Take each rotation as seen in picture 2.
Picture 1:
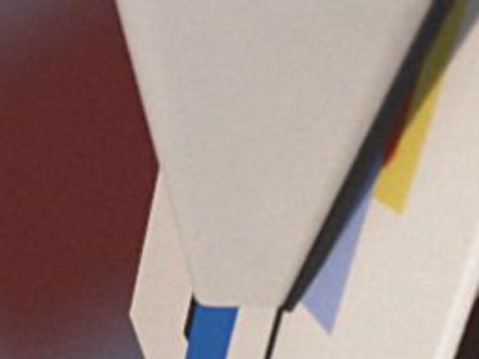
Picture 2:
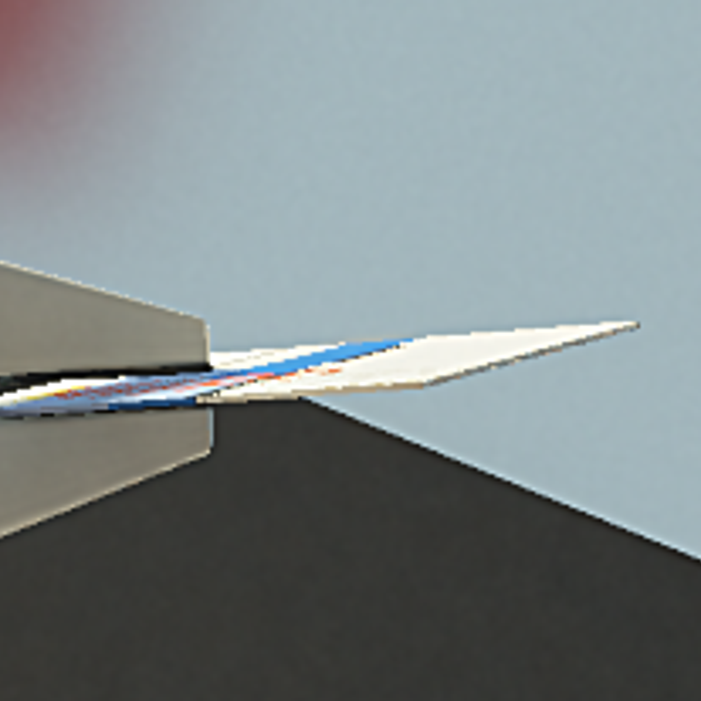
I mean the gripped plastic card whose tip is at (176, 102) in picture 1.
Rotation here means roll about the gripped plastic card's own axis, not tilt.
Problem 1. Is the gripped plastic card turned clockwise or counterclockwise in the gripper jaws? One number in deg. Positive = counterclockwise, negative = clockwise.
7
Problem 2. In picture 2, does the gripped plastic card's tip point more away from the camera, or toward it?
toward
